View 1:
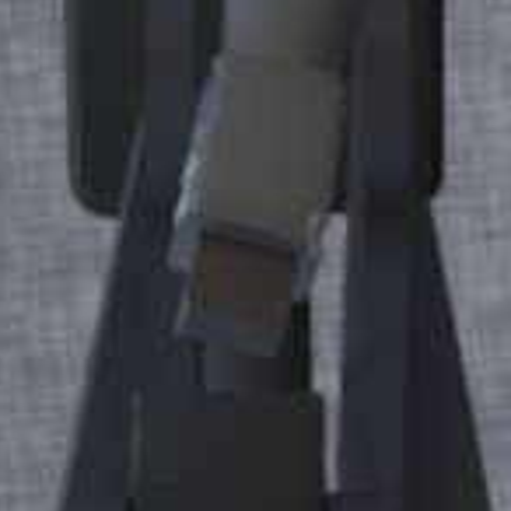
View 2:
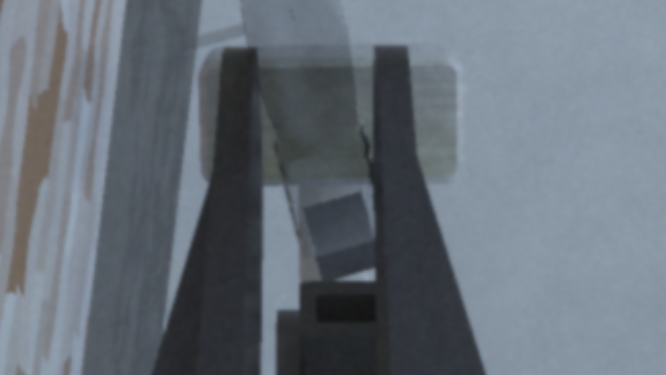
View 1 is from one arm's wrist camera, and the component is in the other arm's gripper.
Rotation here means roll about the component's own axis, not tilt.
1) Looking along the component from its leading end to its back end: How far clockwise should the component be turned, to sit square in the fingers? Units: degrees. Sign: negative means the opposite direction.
-14
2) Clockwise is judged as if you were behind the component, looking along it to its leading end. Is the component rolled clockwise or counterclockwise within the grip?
Counterclockwise
